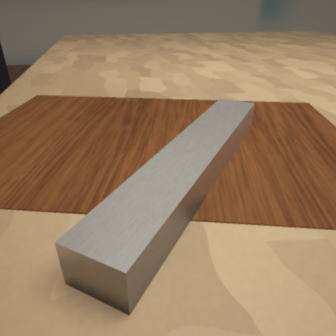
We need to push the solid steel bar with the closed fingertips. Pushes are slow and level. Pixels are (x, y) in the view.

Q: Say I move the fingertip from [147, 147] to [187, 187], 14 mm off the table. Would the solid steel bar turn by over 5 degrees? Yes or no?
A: Yes
